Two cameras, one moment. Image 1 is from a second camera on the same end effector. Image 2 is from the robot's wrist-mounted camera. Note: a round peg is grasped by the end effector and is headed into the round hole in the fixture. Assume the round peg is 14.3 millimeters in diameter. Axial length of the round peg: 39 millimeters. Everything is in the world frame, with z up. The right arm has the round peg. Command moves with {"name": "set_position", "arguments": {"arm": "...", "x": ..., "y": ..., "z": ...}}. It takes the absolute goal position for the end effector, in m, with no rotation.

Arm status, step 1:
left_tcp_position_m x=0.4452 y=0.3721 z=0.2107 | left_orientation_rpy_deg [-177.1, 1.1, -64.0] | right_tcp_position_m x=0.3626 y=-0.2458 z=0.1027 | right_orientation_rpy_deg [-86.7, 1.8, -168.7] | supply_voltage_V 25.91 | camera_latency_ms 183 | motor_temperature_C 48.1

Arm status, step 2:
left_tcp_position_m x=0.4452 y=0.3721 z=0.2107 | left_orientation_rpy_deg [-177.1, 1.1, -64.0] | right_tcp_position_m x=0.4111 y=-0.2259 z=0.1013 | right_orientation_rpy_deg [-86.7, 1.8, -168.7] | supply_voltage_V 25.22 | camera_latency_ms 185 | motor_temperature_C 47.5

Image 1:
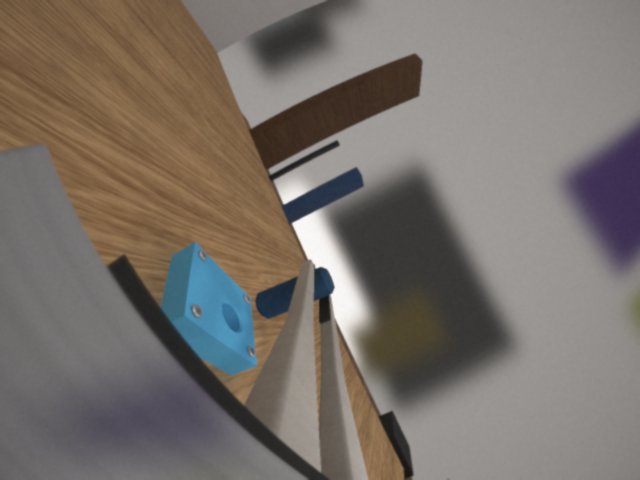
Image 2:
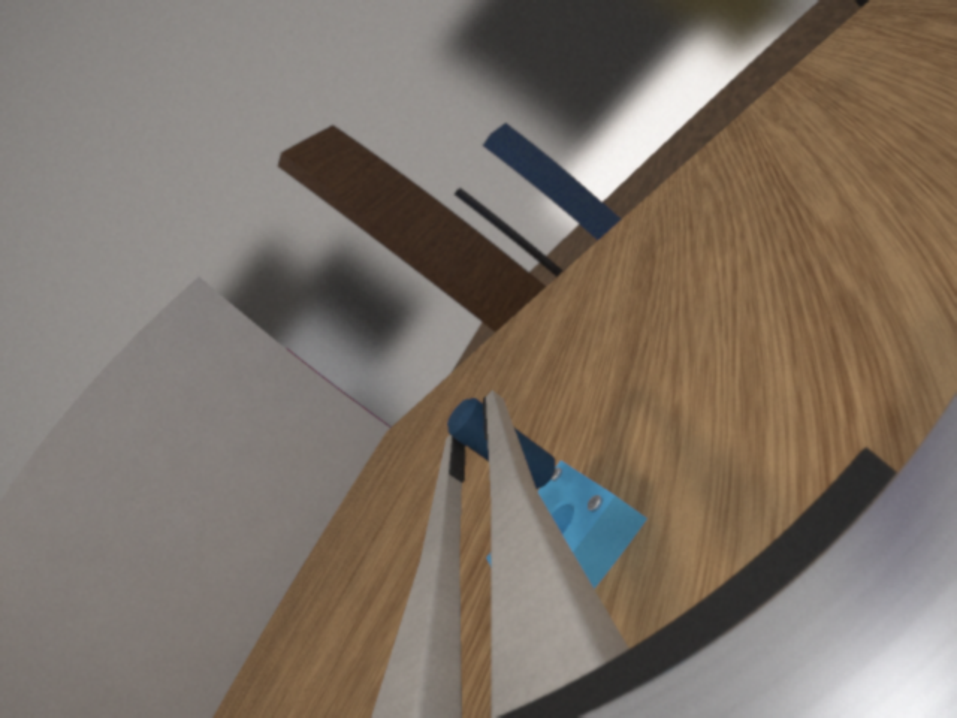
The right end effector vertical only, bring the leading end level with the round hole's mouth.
{"name": "set_position", "arguments": {"arm": "right", "x": 0.4111, "y": -0.2259, "z": 0.0910}}
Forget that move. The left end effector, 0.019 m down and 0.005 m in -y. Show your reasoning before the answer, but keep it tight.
Now at x=0.4452 y=0.3721 z=0.2107
Move by x=0.0000 y=-0.0050 z=-0.0190
x: 0.4452 + 0.0000 = 0.4452
y: 0.3721 - 0.0050 = 0.3671
z: 0.2107 - 0.0190 = 0.1917
Answer: {"name": "set_position", "arguments": {"arm": "left", "x": 0.4452, "y": 0.3671, "z": 0.1917}}
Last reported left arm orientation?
[-177.1, 1.1, -64.0]
